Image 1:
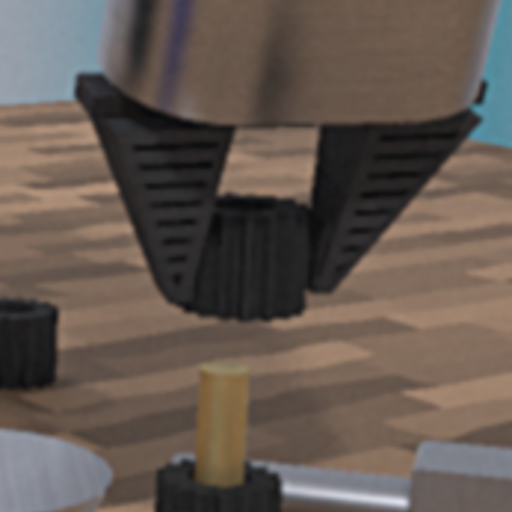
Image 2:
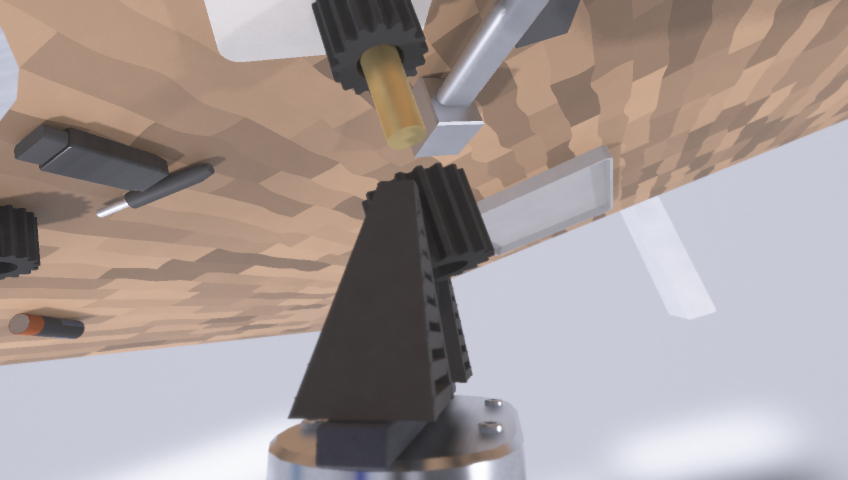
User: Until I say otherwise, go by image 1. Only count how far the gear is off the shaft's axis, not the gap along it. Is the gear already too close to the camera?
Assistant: Yes

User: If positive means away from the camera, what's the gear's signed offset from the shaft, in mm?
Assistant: -2.1 mm

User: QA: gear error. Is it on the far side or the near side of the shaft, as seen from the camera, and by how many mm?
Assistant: Near side, 2.1 mm

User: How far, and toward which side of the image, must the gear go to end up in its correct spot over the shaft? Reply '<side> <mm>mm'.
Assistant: left 2.7mm
